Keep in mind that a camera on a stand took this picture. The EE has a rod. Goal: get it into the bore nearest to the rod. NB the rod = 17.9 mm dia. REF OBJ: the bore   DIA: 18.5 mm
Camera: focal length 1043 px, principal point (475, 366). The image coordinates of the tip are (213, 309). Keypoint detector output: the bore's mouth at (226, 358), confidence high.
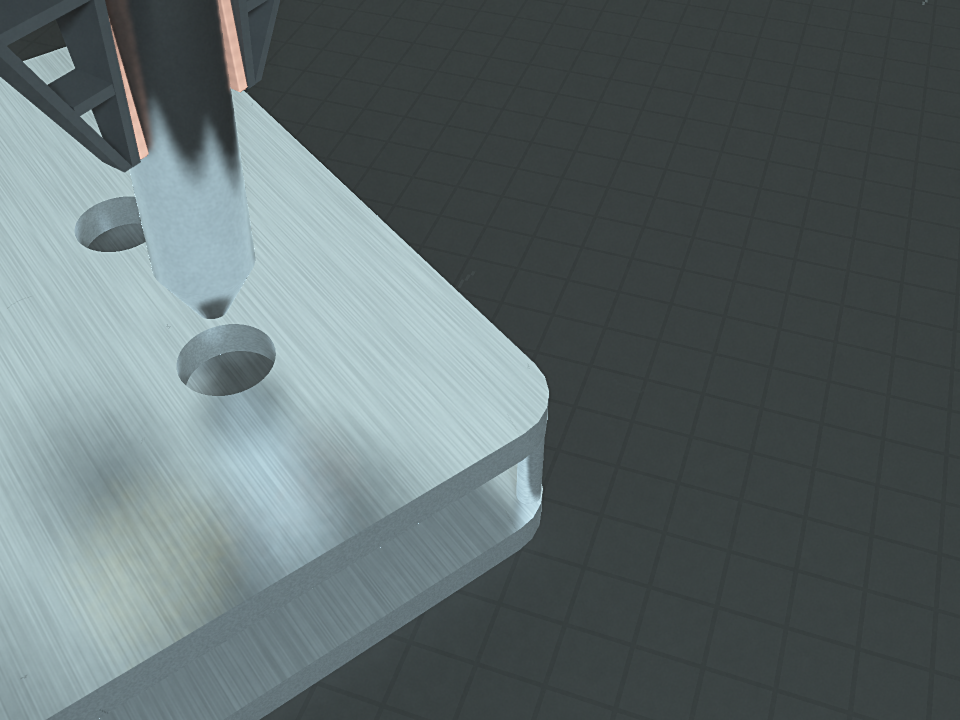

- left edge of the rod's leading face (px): (198, 312)
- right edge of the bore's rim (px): (274, 346)
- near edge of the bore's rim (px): (235, 393)
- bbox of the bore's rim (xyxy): [176, 324, 275, 396]
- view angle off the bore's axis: 45°
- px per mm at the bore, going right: 5.5
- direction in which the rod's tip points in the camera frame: [-0.02, 0.75, 0.67]
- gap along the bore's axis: 10 mm
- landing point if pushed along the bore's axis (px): (222, 345)
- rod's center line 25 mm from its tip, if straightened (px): (183, 202)

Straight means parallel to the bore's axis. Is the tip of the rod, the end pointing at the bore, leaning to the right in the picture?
No

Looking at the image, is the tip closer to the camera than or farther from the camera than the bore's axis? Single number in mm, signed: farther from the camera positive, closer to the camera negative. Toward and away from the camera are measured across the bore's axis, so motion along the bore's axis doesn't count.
4

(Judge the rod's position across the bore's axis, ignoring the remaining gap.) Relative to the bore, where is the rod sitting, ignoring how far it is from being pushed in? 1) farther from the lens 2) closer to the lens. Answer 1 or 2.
1
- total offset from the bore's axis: 4 mm
